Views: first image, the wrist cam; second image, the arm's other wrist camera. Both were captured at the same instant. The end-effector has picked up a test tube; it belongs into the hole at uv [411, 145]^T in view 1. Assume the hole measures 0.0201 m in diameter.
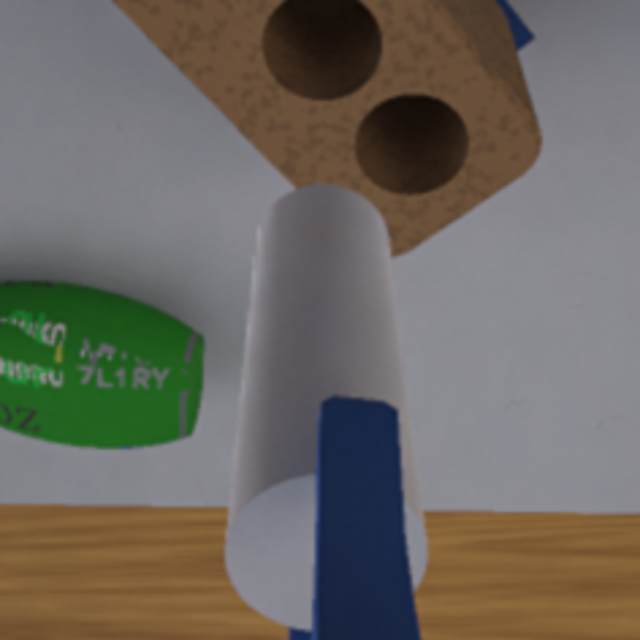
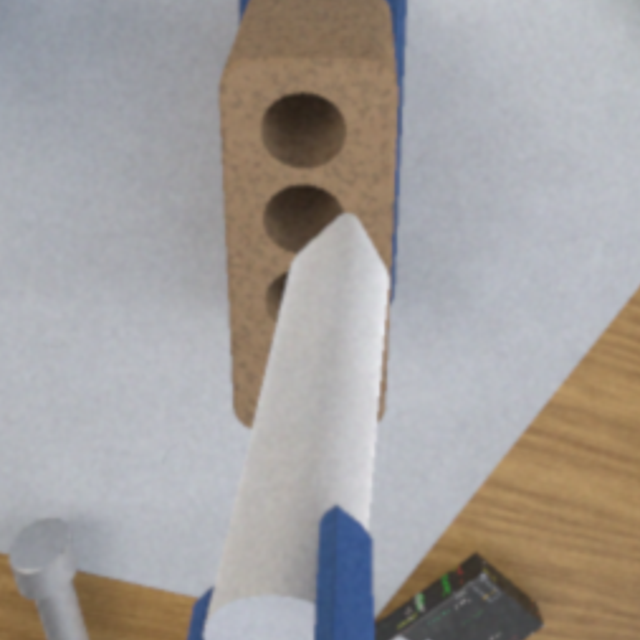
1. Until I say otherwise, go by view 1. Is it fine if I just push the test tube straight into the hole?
Not yet. Swing the test tube's tail end 6 degrees away from the camera, pivoting on its leading end. Move the test tube 15.3 mm right and 2.5 mm away from the camera. Then guide it straight in.
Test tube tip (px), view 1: (321, 196)
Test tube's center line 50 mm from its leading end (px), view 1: (324, 366)
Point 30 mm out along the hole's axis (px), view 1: (421, 239)
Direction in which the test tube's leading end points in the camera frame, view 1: [-0.02, -0.46, 0.89]
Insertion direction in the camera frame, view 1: [0.00, -0.56, 0.83]
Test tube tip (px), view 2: (347, 222)
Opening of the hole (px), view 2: (303, 131)
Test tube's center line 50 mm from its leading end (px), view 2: (316, 418)
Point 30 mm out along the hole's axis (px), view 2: (294, 202)
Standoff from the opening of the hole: 20.1 mm
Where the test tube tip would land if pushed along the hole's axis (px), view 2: (349, 173)
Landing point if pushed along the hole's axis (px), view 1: (323, 136)

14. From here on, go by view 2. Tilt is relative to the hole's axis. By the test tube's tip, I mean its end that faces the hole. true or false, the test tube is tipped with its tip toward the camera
true

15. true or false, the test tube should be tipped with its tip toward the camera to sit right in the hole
false
